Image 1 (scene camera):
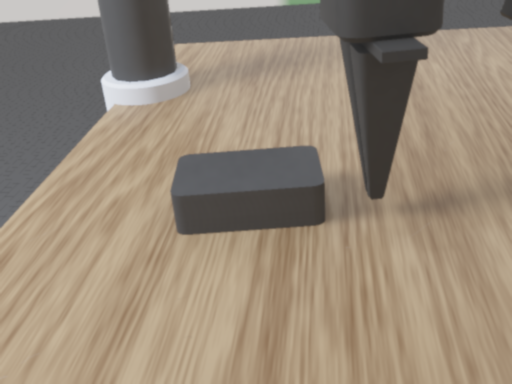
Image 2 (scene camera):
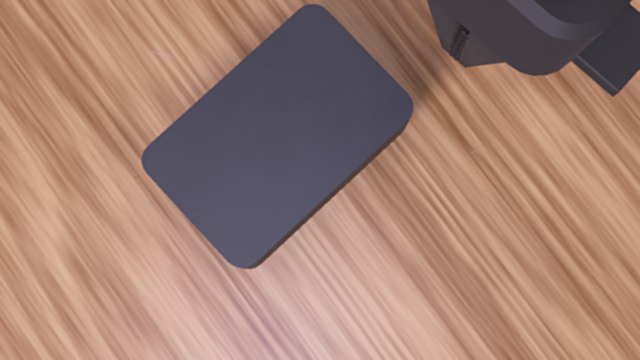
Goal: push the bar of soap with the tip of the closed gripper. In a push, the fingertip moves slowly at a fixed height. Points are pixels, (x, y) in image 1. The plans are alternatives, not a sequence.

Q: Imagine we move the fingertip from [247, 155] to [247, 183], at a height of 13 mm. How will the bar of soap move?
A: It slides along with almost no turn.

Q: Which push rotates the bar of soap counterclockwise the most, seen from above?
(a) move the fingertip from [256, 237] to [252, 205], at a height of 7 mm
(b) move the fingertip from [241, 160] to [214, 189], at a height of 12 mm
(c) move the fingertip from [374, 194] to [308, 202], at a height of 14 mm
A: (b)

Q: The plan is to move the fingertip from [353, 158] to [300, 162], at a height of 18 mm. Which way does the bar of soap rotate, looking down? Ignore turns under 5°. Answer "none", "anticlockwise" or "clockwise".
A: anticlockwise

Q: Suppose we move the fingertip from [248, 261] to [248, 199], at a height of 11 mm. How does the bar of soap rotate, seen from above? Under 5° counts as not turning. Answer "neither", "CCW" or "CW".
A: neither

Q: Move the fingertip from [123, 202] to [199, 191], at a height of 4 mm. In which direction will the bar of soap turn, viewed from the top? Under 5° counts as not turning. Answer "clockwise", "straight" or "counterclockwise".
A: clockwise

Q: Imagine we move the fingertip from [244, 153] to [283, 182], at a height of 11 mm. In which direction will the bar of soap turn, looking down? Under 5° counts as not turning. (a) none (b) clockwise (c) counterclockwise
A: b

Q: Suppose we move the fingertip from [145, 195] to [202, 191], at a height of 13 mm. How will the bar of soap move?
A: It slides along with almost no turn.

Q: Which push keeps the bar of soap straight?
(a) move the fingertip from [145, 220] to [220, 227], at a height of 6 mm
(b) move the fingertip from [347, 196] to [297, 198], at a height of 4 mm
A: (b)

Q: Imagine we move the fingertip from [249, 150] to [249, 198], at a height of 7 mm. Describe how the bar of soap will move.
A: It slides along with almost no turn.
